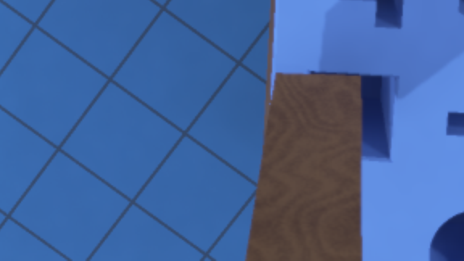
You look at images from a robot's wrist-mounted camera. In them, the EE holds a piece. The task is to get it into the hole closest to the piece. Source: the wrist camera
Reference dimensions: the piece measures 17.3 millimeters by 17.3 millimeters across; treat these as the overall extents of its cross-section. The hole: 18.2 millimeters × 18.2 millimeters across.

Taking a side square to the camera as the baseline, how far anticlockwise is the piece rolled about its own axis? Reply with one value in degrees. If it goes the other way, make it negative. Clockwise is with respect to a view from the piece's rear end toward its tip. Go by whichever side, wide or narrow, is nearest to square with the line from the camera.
4
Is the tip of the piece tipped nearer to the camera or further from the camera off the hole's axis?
Nearer
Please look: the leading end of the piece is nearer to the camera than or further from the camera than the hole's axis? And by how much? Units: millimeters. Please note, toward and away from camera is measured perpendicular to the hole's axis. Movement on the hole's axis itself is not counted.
5 mm nearer
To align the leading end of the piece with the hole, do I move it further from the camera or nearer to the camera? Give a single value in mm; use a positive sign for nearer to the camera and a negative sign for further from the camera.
-5
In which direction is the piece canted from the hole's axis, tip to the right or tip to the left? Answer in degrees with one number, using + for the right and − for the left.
3
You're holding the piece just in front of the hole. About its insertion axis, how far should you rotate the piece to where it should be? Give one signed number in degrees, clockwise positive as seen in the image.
+3°
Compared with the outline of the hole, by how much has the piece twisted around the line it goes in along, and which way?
Anticlockwise, 3°.
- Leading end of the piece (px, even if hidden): (318, 111)
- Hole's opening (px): (350, 116)
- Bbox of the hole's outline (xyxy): [305, 71, 396, 159]
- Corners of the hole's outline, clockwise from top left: (309, 71), (396, 78), (390, 159), (305, 153)
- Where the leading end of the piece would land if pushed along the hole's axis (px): (318, 95)
